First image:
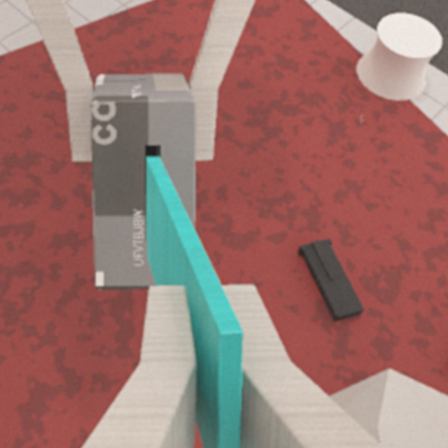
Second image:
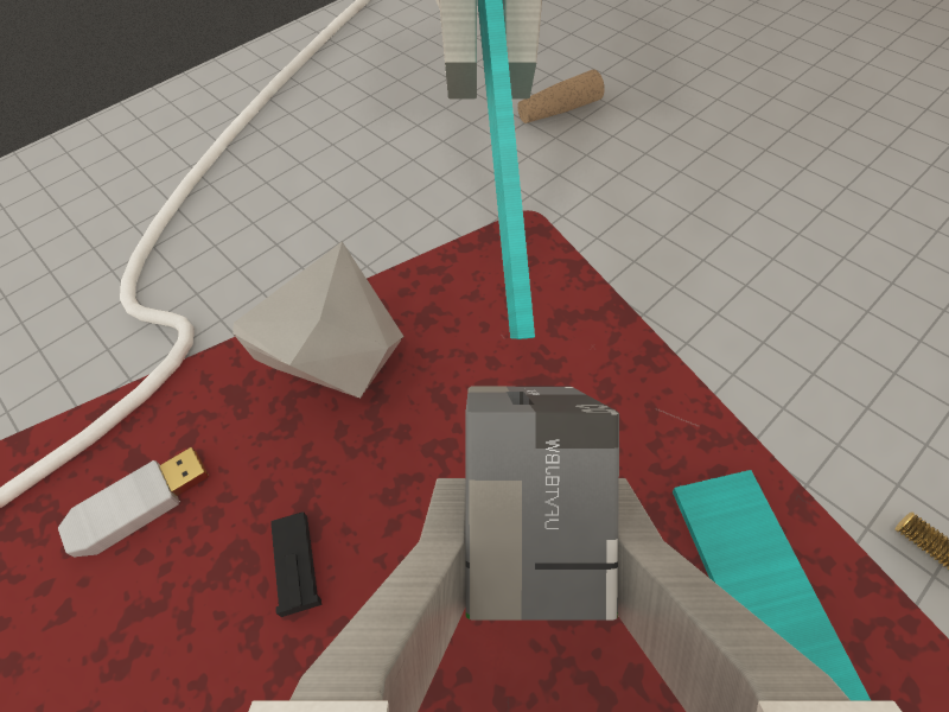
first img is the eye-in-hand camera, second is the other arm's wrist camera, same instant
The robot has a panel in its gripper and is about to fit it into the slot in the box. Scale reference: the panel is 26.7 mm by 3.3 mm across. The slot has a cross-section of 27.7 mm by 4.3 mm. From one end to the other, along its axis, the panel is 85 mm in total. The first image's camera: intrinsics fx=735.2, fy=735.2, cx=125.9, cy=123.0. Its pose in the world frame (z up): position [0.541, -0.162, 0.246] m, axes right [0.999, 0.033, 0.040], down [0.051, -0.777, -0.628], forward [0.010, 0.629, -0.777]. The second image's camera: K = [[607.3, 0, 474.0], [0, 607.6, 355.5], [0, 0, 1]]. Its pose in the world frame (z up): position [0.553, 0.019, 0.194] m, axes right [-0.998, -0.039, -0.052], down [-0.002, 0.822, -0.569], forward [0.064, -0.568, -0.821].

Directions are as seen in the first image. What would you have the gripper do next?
Tilt the panel's tail end 6° left, pivoting on its tip. Move the panel 1.1 mm to the far side. Then slide it straight in.
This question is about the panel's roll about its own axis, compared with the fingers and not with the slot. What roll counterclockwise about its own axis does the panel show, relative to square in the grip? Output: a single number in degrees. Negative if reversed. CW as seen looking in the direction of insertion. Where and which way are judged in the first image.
0
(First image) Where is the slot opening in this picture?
[153, 193]
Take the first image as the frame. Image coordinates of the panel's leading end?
[152, 206]
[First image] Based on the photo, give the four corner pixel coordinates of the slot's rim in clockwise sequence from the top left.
[145, 144], [160, 144], [161, 240], [145, 240]
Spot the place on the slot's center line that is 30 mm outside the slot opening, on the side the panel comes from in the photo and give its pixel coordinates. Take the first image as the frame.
[157, 236]
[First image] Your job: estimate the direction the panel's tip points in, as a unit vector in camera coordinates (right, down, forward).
[-0.10, -0.25, 0.96]
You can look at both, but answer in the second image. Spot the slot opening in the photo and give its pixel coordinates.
[518, 397]
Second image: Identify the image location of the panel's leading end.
[521, 338]
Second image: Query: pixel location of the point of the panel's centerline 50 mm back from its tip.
[499, 109]
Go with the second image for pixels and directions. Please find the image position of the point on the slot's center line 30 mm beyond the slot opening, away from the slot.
[519, 261]
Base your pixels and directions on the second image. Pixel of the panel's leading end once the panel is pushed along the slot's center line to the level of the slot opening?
[521, 397]
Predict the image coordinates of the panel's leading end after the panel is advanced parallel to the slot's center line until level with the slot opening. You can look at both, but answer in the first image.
[151, 189]
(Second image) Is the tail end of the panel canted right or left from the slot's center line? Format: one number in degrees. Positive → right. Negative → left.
-6
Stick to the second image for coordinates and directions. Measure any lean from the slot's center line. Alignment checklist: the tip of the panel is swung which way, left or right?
right
